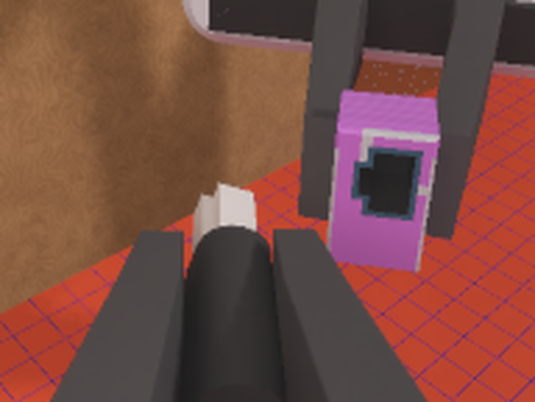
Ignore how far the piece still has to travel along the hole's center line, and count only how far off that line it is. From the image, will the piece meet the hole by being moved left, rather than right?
No

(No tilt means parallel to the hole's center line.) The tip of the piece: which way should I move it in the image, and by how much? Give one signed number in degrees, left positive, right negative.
-12°

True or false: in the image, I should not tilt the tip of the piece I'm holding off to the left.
True

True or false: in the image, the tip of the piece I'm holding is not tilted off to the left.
False

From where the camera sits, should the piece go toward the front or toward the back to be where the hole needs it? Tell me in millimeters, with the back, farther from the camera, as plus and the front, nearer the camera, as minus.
-10.4 mm

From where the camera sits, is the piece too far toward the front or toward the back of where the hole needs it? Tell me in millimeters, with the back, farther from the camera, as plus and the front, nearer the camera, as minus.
+10.4 mm

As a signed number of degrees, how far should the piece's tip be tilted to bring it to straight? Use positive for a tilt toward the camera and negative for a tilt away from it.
-2°

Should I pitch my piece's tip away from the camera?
Yes.

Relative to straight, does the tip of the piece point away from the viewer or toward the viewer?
toward

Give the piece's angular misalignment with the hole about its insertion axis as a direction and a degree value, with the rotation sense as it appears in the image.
clockwise 19 deg
